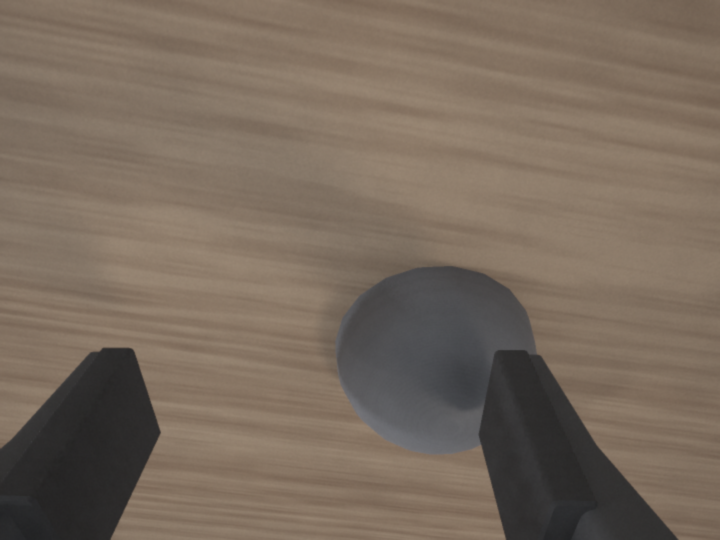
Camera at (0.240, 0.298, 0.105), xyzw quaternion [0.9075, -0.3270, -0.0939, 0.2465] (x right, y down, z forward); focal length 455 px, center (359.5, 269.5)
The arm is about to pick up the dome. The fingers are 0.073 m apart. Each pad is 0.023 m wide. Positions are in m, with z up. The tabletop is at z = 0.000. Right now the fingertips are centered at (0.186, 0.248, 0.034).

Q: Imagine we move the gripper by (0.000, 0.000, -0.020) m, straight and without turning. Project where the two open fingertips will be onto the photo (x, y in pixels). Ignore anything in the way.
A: (181, 334) and (467, 336)

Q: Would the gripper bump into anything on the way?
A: Yes
